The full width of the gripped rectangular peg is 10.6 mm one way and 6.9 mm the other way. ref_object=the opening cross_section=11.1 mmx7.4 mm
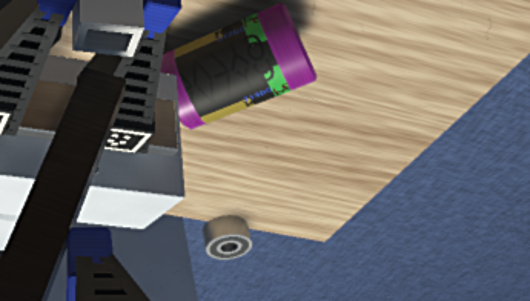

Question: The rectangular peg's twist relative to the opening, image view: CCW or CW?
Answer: CCW
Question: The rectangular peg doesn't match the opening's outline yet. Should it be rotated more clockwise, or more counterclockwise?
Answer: It should be rotated more clockwise.
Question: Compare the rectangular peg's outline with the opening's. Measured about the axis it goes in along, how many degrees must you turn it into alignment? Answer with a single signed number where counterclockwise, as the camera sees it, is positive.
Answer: -9 degrees
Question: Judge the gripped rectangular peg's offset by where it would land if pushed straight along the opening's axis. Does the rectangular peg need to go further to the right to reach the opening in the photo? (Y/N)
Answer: Y
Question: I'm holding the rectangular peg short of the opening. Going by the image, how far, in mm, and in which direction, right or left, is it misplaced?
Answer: 1.0 mm, left
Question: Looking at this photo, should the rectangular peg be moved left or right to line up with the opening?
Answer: It should be moved right.
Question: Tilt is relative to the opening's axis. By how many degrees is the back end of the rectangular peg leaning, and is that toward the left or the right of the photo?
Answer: 19°, toward the left.
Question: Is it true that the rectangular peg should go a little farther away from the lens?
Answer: No
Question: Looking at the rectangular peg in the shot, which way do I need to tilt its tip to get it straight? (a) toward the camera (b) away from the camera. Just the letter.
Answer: a
